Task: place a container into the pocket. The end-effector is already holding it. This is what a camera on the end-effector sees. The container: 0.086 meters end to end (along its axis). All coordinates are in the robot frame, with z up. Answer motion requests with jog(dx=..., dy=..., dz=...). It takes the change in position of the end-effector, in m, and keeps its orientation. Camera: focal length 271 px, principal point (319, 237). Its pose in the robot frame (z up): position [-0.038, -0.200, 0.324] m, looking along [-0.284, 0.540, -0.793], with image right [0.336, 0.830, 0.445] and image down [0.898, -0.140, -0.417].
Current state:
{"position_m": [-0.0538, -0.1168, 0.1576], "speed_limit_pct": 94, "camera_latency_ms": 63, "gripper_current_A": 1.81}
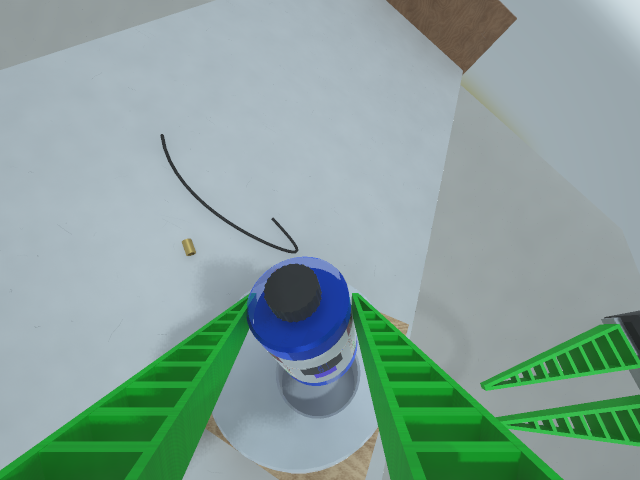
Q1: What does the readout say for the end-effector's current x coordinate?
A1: -0.0538 m
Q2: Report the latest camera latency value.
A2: 63 ms
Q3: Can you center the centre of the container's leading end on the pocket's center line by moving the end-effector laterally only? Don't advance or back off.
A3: jog(dx=0.0050, dy=-0.0029, dz=0.0012)
